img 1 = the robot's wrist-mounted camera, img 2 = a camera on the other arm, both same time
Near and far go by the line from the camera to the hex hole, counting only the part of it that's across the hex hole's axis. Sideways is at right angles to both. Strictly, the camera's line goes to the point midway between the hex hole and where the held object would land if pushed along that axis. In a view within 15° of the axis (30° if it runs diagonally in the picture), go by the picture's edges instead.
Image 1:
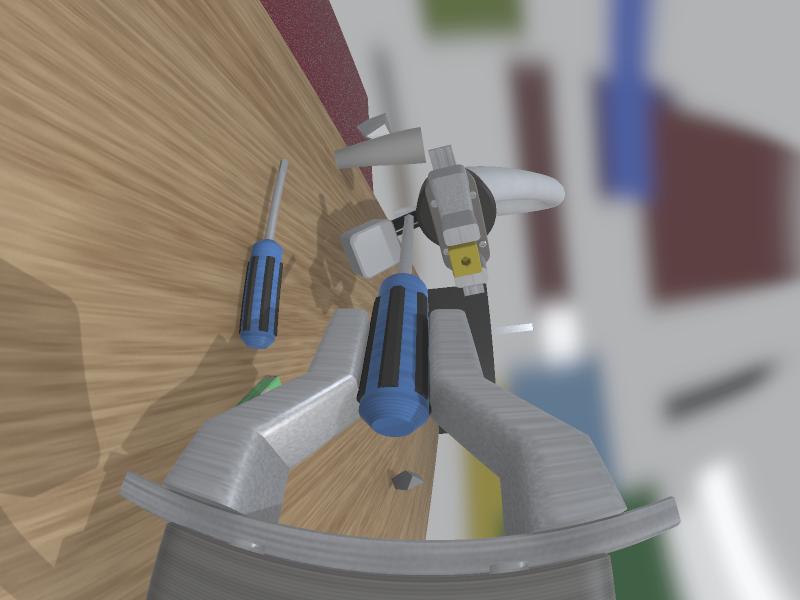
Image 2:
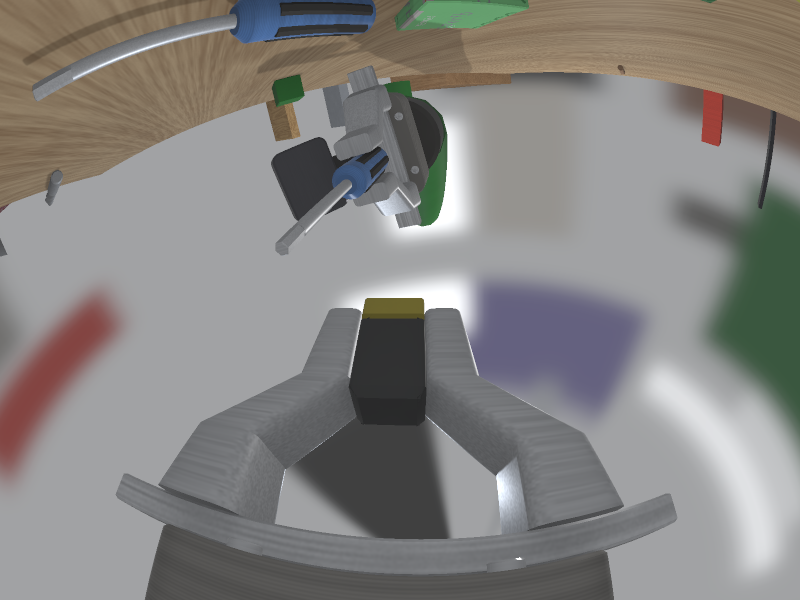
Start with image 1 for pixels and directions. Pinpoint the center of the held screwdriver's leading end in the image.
[409, 218]

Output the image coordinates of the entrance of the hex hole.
[465, 261]

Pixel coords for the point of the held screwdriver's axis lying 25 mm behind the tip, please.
[407, 245]

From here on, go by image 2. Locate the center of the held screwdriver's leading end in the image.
[281, 249]

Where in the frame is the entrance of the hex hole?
[395, 317]

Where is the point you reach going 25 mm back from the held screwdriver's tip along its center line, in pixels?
[319, 210]

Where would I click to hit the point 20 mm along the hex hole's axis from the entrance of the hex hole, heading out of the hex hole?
[398, 274]

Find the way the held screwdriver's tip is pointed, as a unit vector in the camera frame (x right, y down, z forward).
[-0.17, 0.61, -0.77]

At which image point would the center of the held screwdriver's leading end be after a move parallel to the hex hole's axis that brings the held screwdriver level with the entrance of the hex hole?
[277, 255]

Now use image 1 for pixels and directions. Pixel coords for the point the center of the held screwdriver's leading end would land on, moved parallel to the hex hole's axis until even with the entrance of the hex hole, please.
[409, 216]

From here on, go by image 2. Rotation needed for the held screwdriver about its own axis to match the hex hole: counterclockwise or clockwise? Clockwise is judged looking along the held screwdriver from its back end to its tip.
Counterclockwise

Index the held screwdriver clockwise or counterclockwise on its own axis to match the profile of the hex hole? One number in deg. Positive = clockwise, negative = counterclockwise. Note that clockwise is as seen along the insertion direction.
-15.1

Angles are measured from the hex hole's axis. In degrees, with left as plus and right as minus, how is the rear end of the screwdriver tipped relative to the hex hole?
-7.4°

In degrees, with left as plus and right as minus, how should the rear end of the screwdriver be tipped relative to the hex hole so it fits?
+7.4°

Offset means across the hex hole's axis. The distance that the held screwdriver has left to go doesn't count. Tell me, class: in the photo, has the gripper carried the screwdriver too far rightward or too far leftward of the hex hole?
It has carried it too far leftward.

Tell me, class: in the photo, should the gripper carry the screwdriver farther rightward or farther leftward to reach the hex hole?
It should carry it farther rightward.

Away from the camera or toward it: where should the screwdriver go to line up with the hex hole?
Away from it

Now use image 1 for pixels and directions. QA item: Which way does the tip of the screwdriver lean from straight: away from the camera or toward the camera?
The tip leans 7.4° toward the camera.

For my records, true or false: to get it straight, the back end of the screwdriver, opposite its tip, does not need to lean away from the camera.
True
